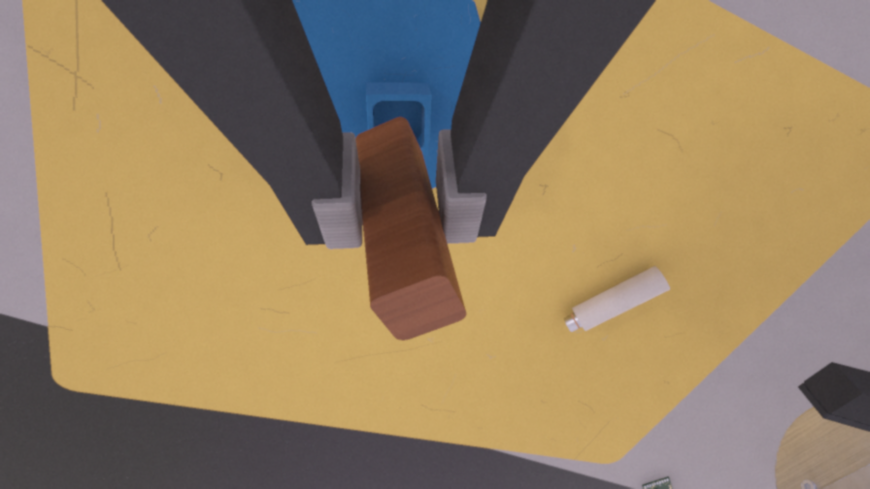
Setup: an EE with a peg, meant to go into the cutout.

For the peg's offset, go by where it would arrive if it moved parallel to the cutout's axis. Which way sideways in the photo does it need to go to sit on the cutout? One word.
right

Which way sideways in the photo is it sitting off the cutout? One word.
left

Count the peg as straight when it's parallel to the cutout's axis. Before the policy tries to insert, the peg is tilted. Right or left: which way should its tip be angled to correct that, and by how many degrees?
Right, 3 degrees

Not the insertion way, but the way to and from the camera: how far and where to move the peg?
4.7 mm farther from the camera

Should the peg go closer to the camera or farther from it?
Farther

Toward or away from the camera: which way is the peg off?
Toward the camera

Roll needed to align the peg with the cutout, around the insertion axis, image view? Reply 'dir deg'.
cw 24

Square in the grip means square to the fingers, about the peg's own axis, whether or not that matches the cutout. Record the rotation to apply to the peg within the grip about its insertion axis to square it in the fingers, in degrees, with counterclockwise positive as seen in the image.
-21°

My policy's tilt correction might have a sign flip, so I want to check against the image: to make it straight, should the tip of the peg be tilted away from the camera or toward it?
The tip should be tilted away from the camera.

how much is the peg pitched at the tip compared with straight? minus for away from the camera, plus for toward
+10°
